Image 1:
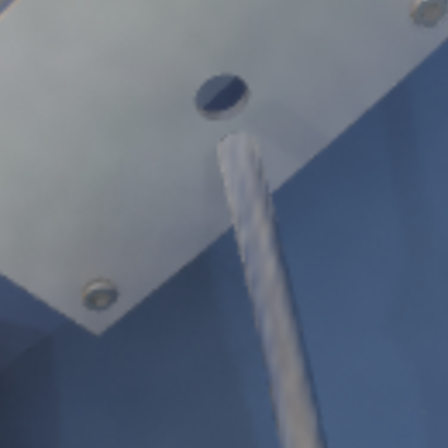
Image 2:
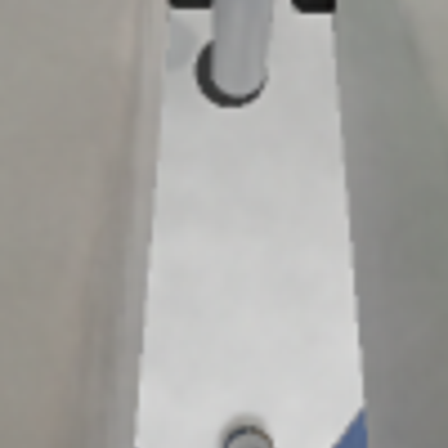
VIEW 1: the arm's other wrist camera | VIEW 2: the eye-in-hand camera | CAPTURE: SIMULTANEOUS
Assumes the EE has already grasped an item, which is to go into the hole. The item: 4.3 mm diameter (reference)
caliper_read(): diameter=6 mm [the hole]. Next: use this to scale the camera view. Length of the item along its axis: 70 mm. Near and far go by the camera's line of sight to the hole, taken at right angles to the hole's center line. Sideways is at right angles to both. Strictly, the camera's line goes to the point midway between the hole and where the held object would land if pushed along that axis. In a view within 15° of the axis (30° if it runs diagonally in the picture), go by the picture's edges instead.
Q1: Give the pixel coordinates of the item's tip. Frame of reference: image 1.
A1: (235, 141)

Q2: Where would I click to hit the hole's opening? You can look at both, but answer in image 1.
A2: (222, 98)

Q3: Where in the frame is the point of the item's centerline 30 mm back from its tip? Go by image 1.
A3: (295, 406)

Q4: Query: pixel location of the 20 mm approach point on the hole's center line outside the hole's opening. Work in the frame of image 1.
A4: (265, 216)

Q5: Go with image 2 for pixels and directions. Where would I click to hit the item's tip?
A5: (238, 70)

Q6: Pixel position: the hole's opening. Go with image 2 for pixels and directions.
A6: (231, 70)

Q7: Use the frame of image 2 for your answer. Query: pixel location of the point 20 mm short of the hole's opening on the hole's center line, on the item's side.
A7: (250, 91)

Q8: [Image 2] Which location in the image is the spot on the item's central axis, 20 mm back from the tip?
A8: (243, 3)

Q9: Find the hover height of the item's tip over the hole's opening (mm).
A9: 7.1 mm

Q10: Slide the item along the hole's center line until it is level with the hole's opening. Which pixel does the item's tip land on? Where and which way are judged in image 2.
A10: (232, 64)

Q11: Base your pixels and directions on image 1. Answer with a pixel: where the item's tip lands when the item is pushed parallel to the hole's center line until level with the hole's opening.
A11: (220, 102)

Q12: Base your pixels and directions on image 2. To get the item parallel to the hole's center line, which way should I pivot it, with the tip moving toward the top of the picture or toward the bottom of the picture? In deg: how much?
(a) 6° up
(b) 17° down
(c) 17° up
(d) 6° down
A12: c

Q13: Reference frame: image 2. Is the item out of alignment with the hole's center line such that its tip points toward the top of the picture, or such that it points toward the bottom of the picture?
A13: Down

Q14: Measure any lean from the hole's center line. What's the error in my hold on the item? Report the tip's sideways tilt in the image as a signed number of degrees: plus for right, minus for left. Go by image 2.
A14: 3°

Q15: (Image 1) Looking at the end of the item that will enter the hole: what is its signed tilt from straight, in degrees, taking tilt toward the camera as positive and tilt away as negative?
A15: 17°

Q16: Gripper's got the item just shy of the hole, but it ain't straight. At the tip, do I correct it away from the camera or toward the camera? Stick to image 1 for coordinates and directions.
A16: Away
